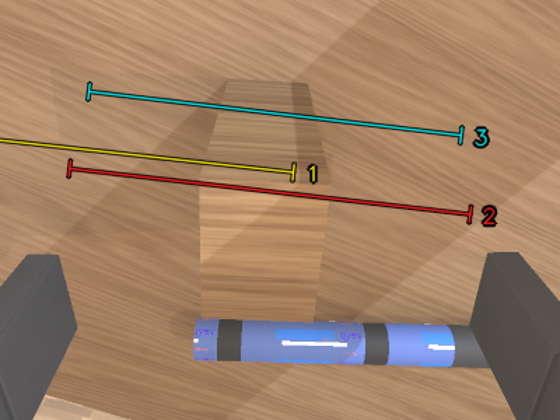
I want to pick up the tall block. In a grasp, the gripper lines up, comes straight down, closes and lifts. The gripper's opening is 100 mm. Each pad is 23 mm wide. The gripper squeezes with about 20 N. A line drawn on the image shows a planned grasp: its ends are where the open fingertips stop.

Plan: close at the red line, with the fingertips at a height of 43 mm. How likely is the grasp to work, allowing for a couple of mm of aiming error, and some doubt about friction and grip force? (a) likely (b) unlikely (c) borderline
a
